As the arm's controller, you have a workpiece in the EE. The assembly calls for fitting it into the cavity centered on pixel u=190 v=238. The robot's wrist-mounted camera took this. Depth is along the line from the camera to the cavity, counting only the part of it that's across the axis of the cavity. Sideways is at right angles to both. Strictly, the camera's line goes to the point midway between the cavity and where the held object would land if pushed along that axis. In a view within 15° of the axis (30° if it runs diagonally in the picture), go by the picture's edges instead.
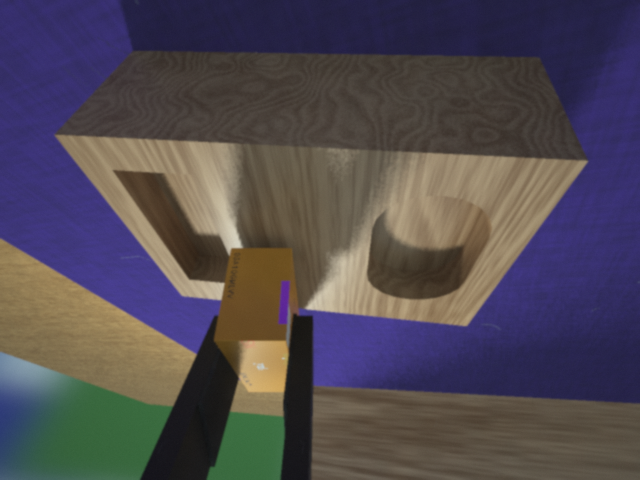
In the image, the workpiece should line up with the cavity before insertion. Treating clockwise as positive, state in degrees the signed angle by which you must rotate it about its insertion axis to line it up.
-3°
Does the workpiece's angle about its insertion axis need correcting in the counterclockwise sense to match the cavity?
Yes.
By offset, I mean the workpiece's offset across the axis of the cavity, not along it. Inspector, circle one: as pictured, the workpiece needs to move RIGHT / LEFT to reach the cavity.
Left
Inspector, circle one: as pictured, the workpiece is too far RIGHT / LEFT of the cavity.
Right
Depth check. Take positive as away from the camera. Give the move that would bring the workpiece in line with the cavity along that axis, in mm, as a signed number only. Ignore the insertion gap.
-12.2
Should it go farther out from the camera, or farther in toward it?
Farther in toward the camera, 12.2 mm.
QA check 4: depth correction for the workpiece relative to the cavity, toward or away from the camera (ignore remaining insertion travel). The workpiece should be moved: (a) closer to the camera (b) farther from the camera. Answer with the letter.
a
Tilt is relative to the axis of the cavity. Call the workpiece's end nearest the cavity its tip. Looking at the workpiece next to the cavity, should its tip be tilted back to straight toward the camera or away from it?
Its tip should be tilted back toward the camera.
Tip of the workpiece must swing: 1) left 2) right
2
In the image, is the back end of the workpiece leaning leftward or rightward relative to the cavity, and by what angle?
Rightward, 7°
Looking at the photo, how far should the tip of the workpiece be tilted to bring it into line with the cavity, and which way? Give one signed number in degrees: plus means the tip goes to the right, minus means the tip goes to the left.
7°
